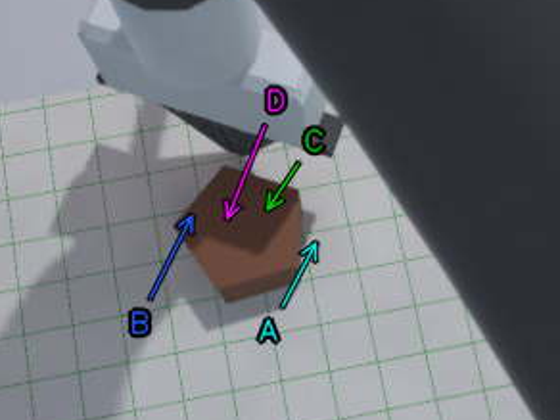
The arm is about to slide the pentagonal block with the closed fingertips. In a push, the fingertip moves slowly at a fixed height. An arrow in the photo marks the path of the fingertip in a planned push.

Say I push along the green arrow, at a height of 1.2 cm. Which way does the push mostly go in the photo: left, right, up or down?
down

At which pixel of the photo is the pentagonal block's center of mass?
[245, 236]

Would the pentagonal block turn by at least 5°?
No.
